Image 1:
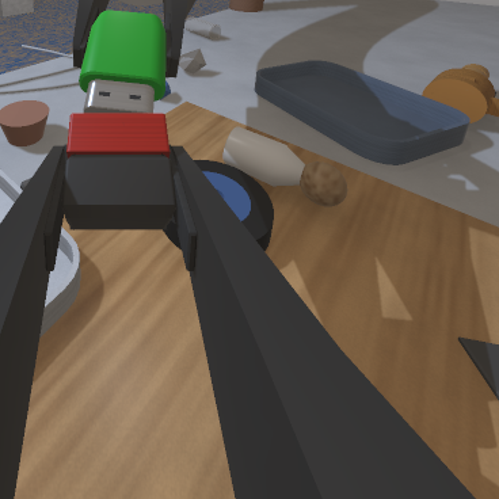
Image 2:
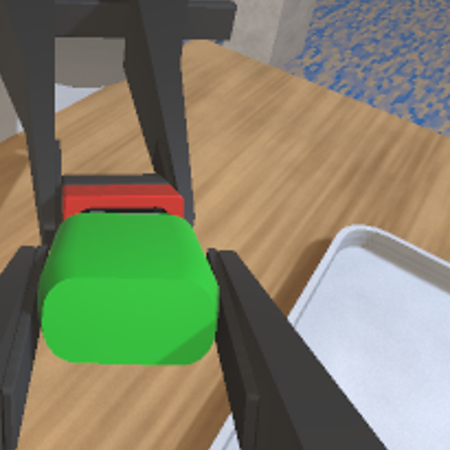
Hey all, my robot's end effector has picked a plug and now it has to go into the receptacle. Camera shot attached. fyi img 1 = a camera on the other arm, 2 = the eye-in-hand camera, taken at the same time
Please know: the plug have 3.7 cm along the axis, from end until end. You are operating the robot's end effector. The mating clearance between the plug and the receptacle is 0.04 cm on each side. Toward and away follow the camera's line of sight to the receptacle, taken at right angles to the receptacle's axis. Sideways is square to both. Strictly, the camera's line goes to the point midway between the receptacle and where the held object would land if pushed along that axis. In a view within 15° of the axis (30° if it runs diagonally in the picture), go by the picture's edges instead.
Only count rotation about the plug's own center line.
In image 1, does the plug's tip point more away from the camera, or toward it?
Toward
